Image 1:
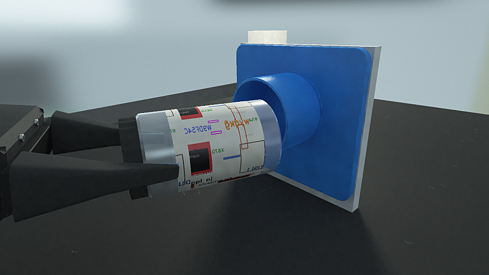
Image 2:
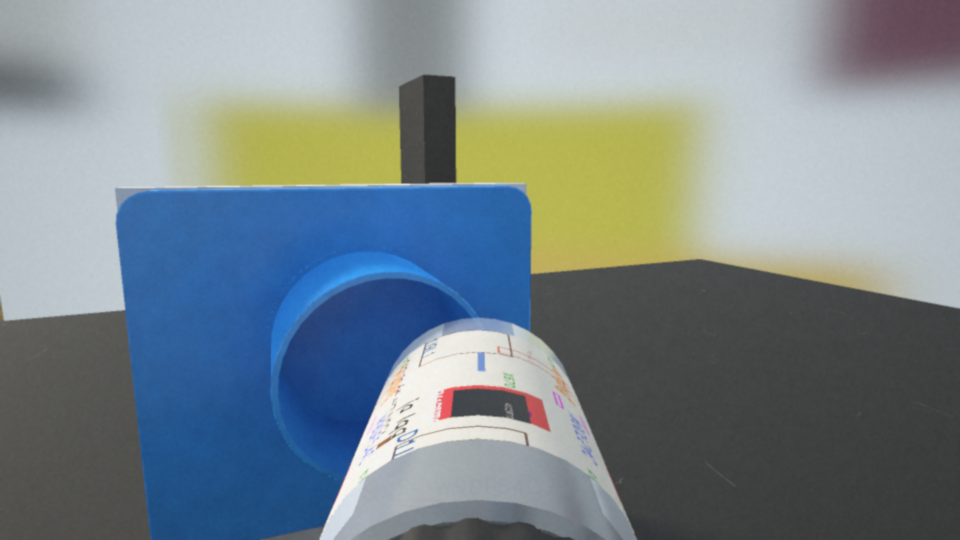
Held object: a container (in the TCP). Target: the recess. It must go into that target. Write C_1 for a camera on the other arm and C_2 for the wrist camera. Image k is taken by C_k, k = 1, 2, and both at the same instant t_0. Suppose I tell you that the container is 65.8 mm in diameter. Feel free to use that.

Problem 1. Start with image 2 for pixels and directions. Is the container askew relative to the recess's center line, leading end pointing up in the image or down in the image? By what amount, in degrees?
1 degree up

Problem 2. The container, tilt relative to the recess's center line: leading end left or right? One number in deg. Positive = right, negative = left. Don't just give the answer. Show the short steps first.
Leading end at (478, 407)
50 mm back along its center line: (478, 491)
If it were straight, that would be at (543, 483)
The difference has a component of 61.8 px left
At about 3.6 px/mm, that's 61.8 / 3.6 = 17.2 mm
Its back end leans asin(17.2 / 50) = 20° that way, so its leading end points right
=> 20

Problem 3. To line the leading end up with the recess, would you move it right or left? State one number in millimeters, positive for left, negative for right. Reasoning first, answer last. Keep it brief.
Leading end at (478, 407), recess at (389, 381)
Gap along the axis ≈ 16.9 mm
Pushed straight in, it lands at (462, 389)
Its miss has a component of 73.8 px right
Scale that way ≈ 2.68 px/mm
Offset = 73.8 / 2.68 = 27.5 mm
=> 27.5

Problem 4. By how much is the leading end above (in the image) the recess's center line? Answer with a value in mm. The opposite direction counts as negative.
-7.2
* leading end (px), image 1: (264, 135)
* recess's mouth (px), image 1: (256, 118)
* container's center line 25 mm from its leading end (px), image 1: (239, 140)
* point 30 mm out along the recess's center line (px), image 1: (233, 124)
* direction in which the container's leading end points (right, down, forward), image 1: [0.93, -0.15, 0.35]
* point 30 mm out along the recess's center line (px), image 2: (408, 415)
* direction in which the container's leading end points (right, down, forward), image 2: [0.00, -0.18, 0.98]
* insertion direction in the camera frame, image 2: [-0.34, -0.16, 0.93]
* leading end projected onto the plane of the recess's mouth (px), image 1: (277, 131)
